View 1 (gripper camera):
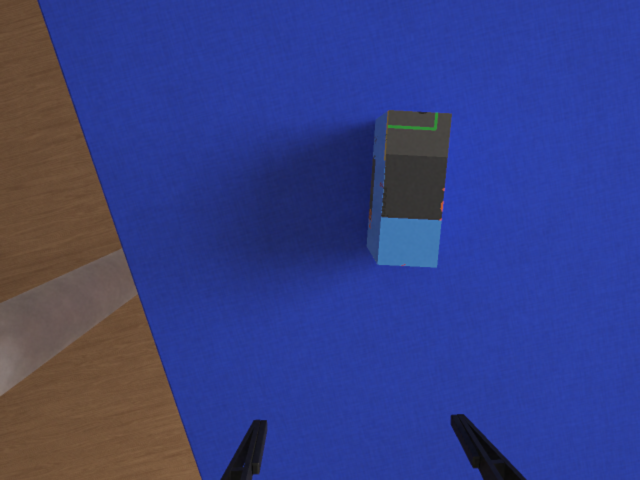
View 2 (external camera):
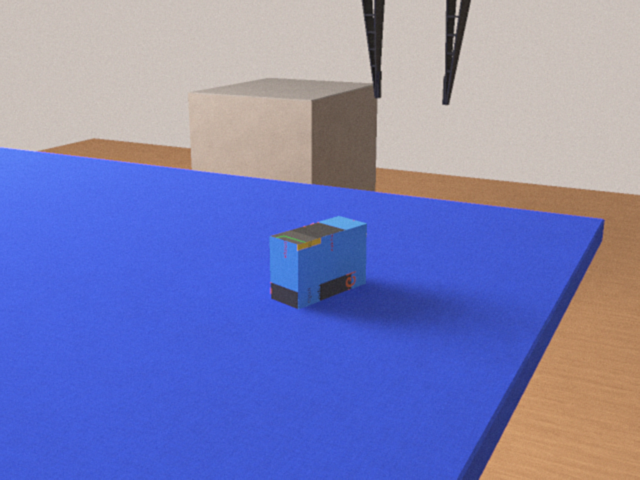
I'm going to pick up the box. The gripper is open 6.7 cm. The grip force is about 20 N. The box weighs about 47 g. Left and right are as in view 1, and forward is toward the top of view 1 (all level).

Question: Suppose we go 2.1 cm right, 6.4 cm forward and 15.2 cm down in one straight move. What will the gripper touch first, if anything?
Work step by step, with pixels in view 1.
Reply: Path of the gripper's tip: [358, 421] to [371, 206]
Height above the table: 16.9 cm to 1.8 cm
After 12.1 cm, a finger hits the box at [429, 243].
Answer: The box
